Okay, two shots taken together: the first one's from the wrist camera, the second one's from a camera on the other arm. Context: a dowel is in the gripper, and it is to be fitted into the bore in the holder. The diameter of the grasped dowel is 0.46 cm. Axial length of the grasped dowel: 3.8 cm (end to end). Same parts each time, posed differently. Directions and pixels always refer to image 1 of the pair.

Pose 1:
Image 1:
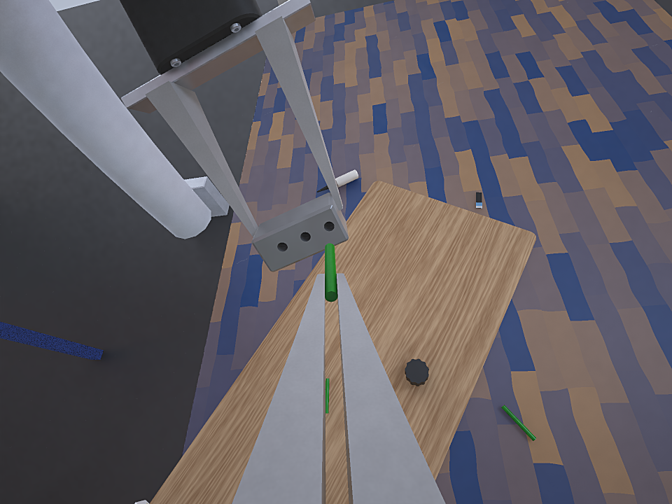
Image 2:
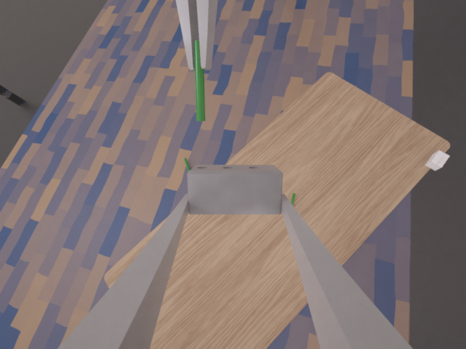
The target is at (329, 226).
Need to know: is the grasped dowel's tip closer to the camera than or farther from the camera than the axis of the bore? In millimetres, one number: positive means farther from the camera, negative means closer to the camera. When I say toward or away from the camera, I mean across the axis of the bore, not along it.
0
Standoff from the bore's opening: 25 mm

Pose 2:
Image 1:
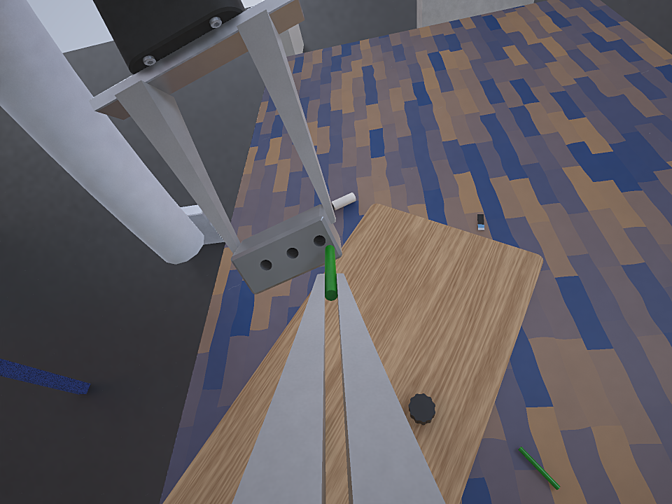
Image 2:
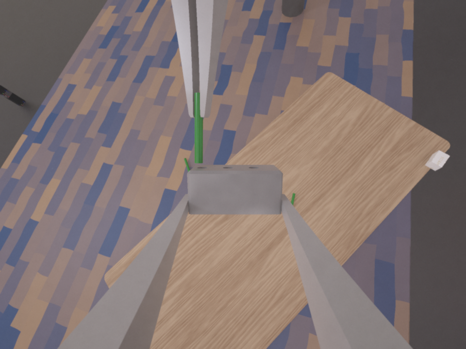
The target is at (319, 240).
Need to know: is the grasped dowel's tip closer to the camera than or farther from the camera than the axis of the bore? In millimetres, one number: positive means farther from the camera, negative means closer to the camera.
4
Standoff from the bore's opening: 2 mm

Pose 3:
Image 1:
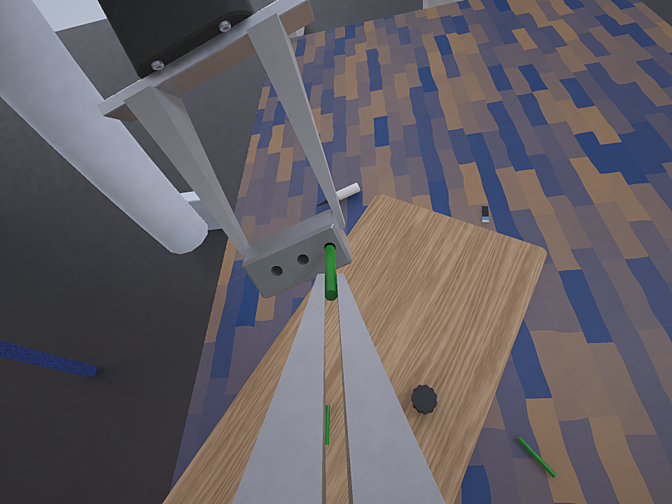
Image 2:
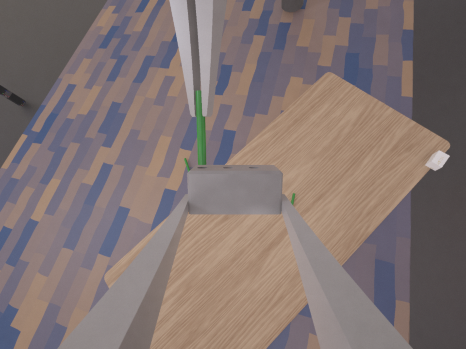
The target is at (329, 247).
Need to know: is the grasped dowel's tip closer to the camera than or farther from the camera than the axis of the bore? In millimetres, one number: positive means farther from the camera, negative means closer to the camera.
0
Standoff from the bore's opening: 2 mm

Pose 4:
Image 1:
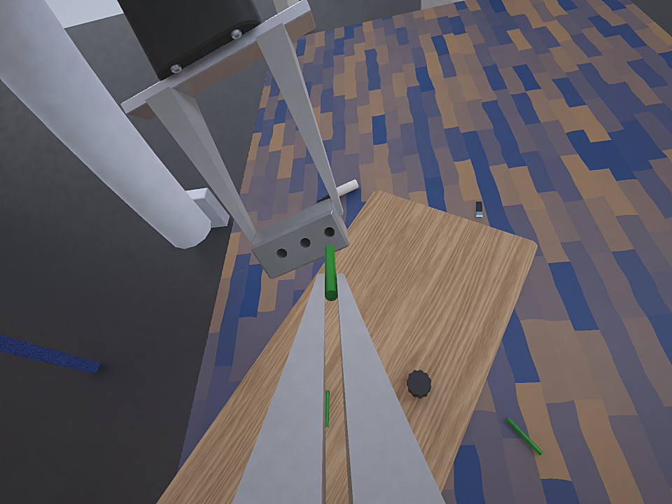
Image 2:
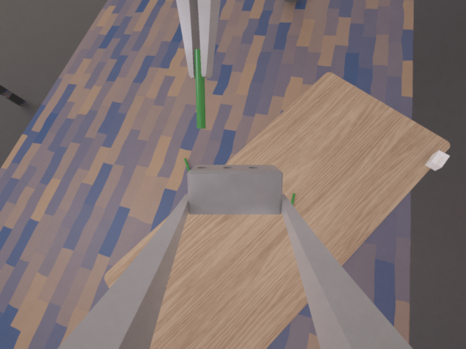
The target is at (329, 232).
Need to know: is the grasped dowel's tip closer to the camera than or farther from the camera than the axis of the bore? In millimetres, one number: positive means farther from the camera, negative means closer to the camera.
0
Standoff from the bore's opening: 21 mm

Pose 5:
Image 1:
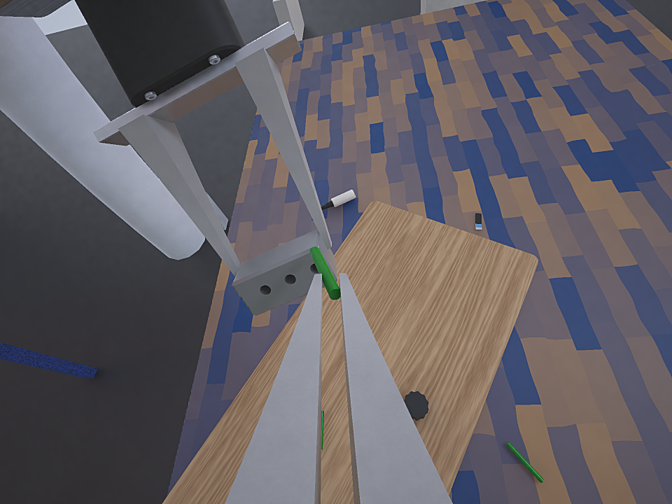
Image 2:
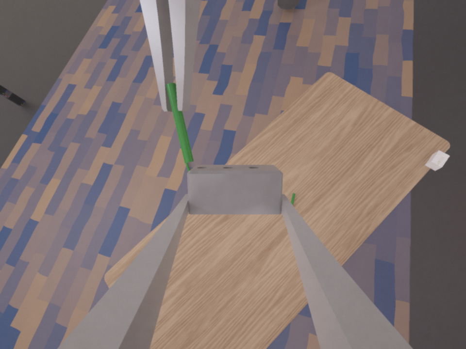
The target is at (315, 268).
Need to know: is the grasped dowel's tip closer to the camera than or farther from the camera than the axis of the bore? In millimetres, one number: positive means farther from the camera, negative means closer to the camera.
-11
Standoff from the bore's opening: 5 mm
